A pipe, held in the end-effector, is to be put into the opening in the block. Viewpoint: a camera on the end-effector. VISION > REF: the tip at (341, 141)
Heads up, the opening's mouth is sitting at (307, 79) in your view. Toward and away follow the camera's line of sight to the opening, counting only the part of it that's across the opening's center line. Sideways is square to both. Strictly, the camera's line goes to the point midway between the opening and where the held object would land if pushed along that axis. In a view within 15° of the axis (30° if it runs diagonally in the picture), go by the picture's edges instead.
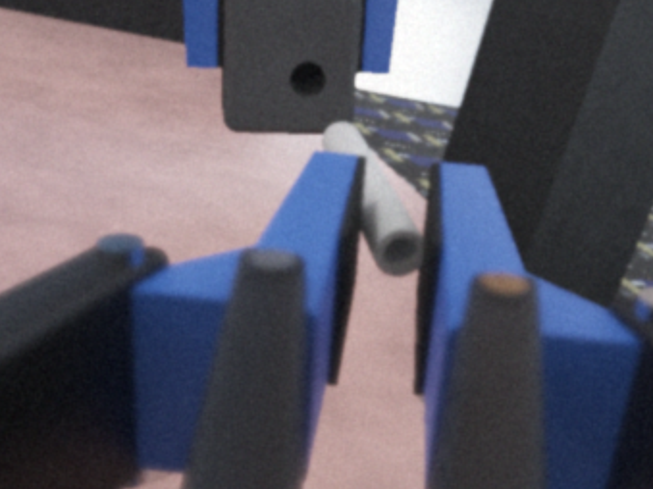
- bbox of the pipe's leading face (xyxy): [321, 122, 360, 159]
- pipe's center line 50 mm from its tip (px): (395, 244)
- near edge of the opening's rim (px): (299, 64)
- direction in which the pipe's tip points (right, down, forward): [-0.17, -0.43, 0.89]
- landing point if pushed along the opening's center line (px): (321, 104)
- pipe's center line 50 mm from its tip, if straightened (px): (396, 242)
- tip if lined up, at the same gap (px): (326, 113)
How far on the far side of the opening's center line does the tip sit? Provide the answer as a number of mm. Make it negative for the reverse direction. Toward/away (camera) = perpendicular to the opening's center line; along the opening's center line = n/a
6.5
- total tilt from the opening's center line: 0 deg
